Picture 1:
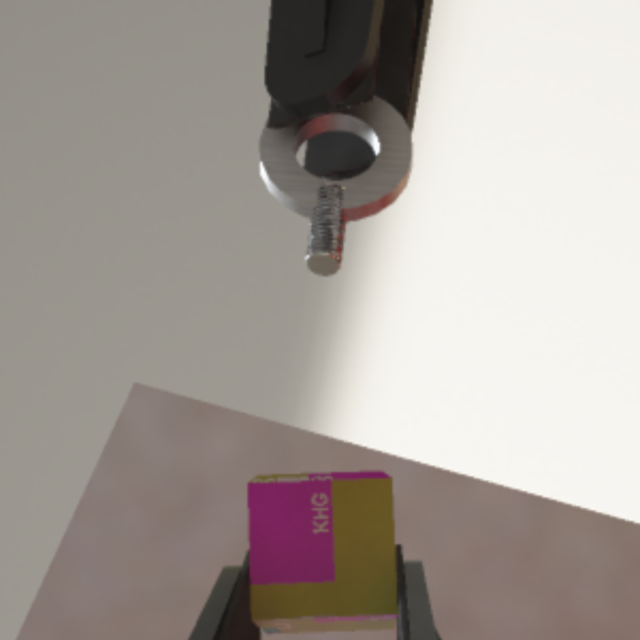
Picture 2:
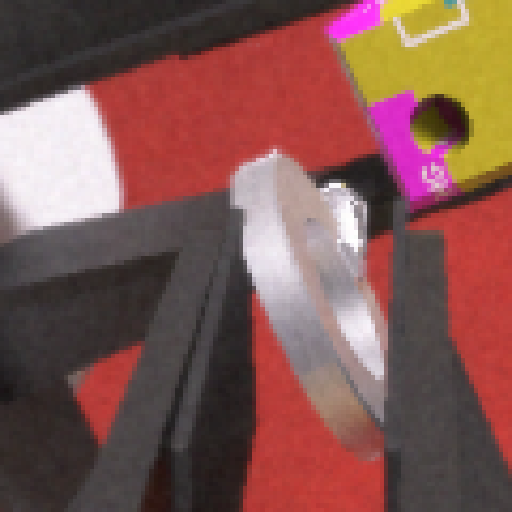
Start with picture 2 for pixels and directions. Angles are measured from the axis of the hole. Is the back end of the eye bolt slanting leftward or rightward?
It slants rightward.
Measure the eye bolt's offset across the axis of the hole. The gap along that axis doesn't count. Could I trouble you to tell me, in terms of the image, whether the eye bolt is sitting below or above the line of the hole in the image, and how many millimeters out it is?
Above, 2 mm
